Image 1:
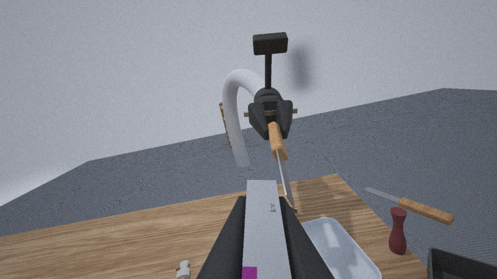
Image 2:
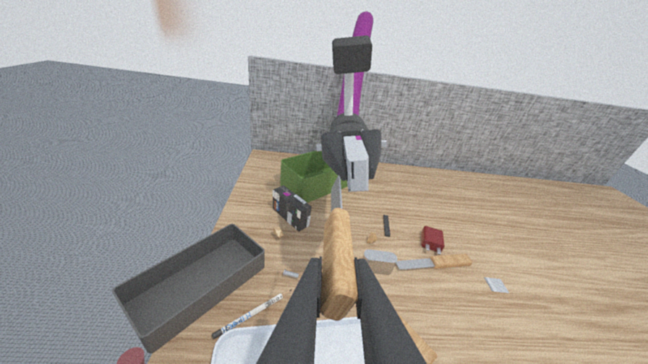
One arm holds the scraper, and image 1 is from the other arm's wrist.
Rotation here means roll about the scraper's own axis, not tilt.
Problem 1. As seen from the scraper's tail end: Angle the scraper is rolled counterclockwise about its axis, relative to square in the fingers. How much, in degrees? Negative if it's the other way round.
-24

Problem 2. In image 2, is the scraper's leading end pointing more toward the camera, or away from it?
away

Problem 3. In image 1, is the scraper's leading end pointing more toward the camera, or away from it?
toward
